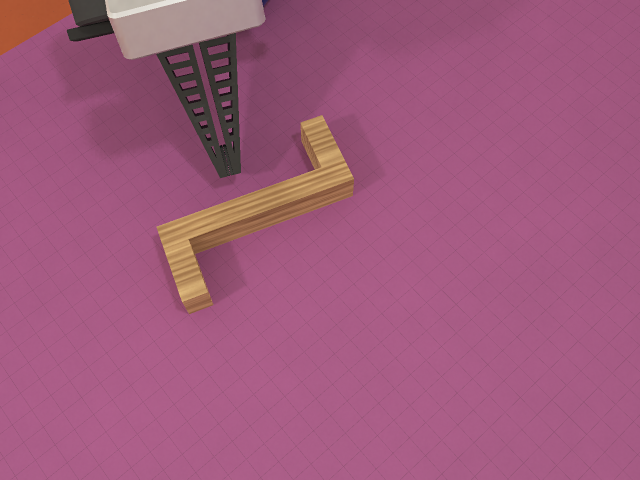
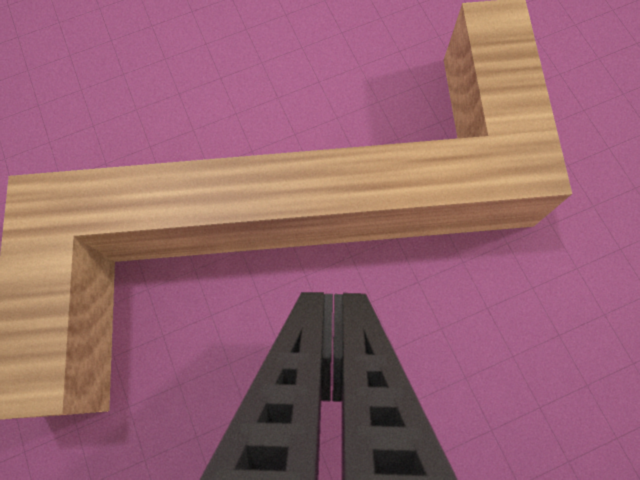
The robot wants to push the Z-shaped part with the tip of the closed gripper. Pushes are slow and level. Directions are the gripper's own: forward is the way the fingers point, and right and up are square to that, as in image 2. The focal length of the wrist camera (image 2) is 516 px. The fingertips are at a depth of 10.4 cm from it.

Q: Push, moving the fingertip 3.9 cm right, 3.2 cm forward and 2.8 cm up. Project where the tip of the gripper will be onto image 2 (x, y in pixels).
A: [514, 129]

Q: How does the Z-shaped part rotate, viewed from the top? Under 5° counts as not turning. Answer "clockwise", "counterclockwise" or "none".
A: counterclockwise

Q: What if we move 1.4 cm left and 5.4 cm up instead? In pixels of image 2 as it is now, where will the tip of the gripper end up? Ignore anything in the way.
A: [245, 27]

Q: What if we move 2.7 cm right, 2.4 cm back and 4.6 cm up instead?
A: [578, 139]

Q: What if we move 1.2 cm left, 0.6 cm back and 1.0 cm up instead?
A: [268, 291]

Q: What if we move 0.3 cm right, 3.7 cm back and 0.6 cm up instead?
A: [350, 464]
